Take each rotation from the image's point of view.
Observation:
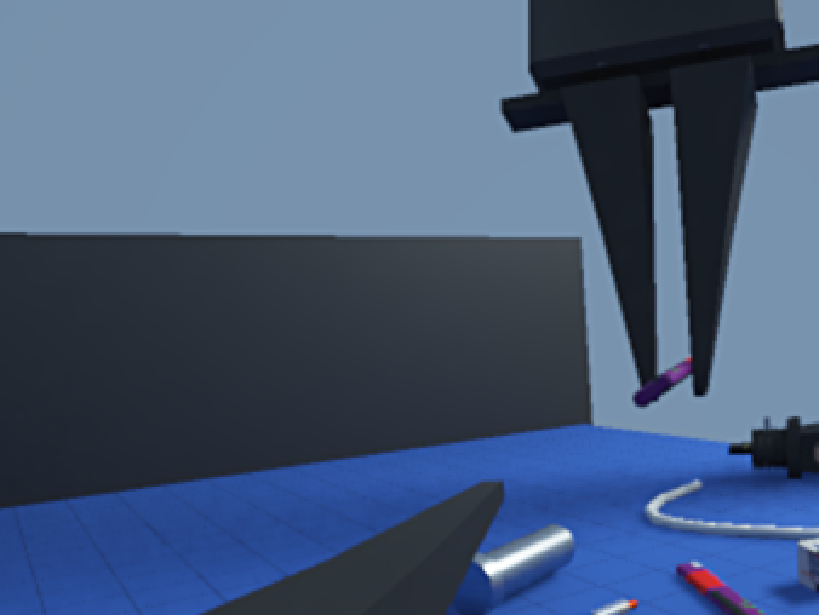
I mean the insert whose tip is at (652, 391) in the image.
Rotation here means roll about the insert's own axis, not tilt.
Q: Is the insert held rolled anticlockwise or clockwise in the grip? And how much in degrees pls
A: Anticlockwise, 29°
